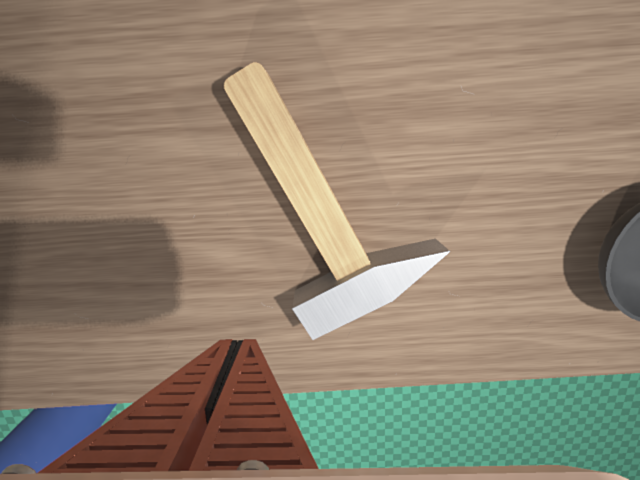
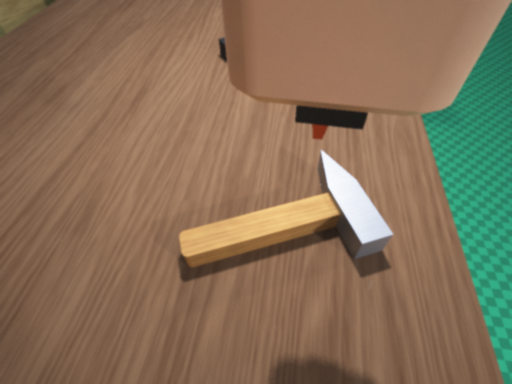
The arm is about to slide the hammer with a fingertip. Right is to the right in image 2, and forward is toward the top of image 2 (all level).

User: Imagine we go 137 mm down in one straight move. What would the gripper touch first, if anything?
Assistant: Nothing
